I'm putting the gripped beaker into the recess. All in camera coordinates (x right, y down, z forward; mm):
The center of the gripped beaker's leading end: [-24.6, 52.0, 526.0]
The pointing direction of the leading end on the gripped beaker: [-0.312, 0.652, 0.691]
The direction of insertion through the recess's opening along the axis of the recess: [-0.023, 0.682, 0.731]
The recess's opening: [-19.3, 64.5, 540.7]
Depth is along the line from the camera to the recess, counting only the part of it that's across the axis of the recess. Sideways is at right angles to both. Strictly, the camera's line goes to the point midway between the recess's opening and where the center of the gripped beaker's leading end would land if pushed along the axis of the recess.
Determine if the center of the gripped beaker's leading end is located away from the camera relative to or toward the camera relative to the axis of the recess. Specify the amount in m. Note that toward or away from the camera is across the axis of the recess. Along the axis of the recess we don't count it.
Toward, 0.0007 m
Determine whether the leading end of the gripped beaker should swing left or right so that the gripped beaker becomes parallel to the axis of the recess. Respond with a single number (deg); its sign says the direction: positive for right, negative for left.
16.9
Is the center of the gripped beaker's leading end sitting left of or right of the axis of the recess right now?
Left
